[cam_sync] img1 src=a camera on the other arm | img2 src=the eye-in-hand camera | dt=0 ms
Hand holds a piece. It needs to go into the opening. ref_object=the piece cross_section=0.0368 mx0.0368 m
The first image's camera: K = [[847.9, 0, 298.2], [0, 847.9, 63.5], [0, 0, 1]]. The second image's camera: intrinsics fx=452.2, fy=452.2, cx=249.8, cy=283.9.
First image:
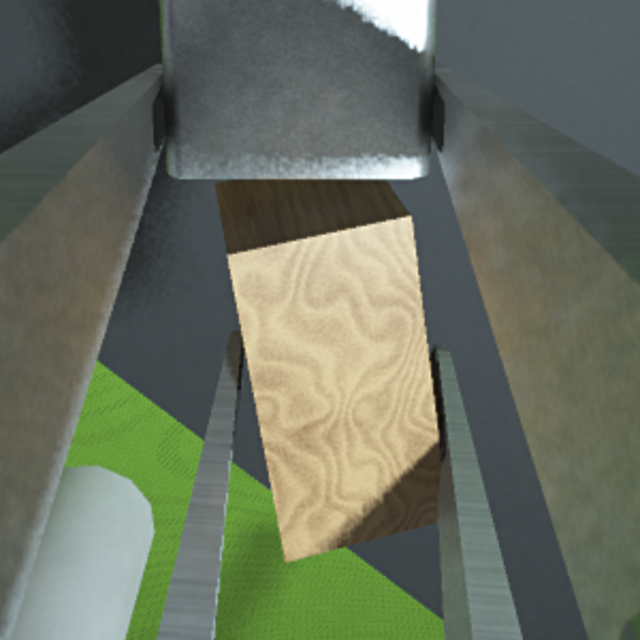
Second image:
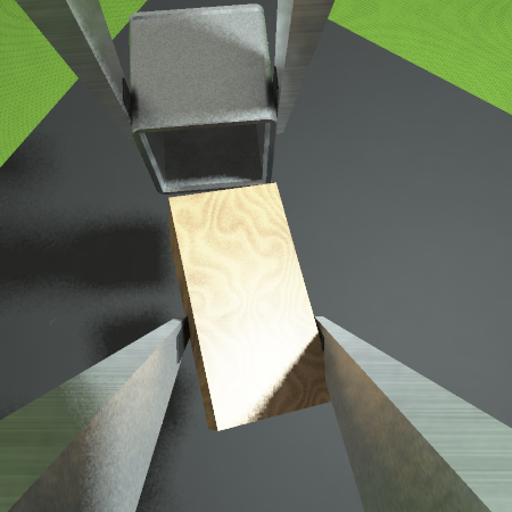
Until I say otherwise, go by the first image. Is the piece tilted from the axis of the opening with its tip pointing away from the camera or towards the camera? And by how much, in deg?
0 degrees
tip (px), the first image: (304, 198)
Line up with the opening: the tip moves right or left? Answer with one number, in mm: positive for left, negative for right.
1.2
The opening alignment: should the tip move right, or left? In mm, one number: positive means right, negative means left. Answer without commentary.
-1.2
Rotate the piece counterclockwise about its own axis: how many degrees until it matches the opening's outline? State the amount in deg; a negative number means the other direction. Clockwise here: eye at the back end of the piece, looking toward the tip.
10
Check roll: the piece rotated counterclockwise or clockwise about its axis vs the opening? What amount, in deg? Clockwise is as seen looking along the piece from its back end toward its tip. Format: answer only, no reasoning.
clockwise, 10 degrees
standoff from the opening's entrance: 17.6 mm
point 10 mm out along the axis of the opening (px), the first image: (298, 178)
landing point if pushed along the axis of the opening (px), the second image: (215, 171)
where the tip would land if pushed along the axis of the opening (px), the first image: (304, 120)
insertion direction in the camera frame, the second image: [-0.09, -0.96, 0.25]
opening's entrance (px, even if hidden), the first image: (298, 132)
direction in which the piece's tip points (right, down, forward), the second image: [-0.23, -0.94, 0.25]
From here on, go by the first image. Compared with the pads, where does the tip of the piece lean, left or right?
left
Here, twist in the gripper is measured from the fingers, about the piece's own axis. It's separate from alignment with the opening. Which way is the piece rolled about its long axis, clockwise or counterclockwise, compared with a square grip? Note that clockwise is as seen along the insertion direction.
clockwise
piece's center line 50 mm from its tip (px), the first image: (335, 395)
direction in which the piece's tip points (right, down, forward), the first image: [-0.15, -0.95, -0.27]
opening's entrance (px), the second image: (210, 161)
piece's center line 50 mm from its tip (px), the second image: (250, 345)
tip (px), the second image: (218, 214)
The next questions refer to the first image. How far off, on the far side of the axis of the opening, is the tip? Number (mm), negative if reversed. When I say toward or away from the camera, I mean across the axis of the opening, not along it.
7.2
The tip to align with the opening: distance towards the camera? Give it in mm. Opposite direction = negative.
7.2
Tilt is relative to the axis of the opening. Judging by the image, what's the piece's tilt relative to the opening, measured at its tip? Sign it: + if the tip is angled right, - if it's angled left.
-8°
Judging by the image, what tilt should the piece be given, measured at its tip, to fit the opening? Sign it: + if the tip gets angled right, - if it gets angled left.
8°
